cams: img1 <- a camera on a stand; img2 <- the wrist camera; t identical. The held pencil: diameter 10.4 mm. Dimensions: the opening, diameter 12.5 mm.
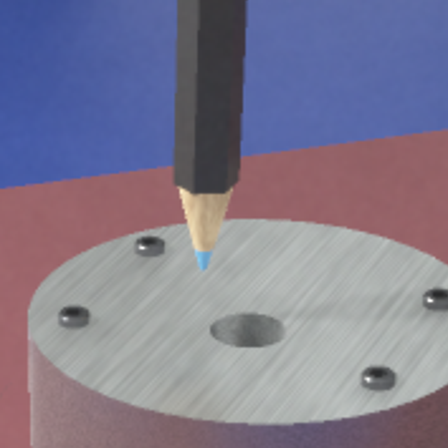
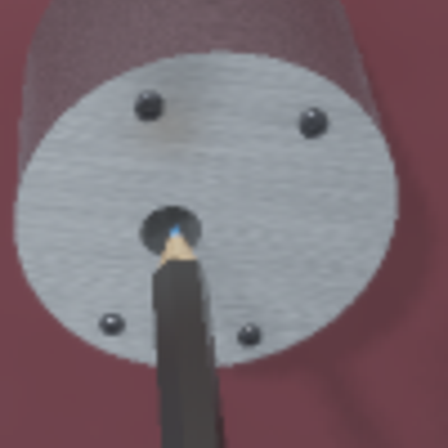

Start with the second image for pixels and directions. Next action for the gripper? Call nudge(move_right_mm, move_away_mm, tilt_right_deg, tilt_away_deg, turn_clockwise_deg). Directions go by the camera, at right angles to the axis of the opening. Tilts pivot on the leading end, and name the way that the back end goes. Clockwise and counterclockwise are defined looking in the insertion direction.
nudge(-1.0, 7.9, 0, 0, 0)
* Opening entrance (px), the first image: (248, 330)
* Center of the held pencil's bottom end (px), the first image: (203, 268)
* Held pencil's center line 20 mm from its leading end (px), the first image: (207, 148)
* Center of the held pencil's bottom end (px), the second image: (175, 229)
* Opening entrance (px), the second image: (170, 232)
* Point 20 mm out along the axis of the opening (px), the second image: (175, 298)
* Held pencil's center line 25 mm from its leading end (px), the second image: (183, 317)
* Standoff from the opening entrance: 10 mm
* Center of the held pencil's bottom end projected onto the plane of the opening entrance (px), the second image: (172, 199)
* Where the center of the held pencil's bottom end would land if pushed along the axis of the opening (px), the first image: (201, 323)
